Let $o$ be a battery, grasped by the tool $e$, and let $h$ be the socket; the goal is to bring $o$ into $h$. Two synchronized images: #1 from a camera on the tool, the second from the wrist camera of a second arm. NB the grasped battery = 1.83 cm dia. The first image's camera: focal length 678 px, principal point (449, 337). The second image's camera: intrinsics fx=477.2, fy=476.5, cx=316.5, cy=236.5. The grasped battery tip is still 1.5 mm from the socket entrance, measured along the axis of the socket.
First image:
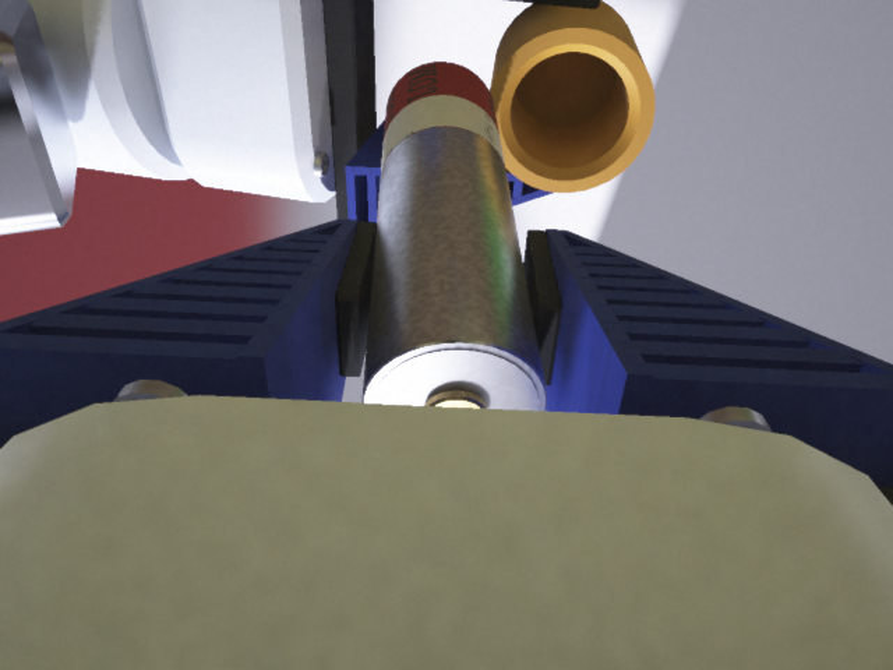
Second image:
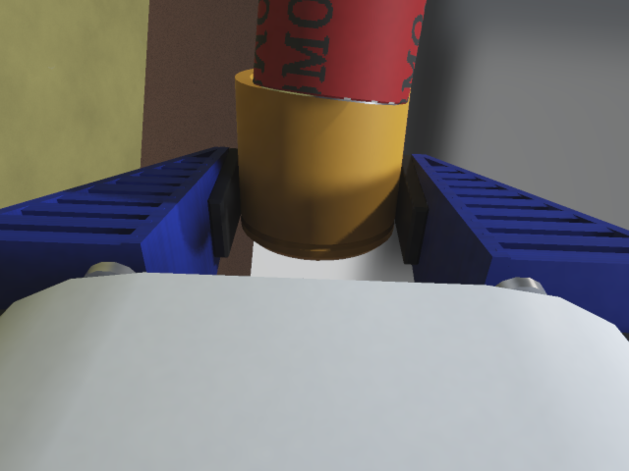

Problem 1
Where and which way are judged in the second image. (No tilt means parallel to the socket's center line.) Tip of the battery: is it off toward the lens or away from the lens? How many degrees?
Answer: Toward the lens, 8°
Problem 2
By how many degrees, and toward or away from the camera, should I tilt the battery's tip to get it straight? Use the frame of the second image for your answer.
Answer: 8 degrees, away from the camera.
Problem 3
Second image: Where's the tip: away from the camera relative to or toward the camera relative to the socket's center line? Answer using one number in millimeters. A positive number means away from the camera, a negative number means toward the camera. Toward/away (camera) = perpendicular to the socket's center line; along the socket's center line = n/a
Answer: -22
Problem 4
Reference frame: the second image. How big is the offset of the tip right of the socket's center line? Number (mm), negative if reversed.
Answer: 1
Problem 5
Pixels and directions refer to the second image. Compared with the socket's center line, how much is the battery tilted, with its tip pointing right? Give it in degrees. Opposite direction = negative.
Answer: -5
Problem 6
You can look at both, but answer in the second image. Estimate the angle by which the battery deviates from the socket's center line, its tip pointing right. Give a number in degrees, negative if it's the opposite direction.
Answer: -5
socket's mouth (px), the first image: (569, 116)
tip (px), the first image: (440, 115)
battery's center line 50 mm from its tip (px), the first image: (450, 309)
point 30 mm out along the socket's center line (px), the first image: (577, 197)
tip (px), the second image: (330, 95)
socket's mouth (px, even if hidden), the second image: (323, 77)
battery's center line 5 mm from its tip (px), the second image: (335, 50)
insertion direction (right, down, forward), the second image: [-0.03, 0.89, 0.46]
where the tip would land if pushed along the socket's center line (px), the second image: (329, 107)
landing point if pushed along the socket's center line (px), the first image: (441, 112)
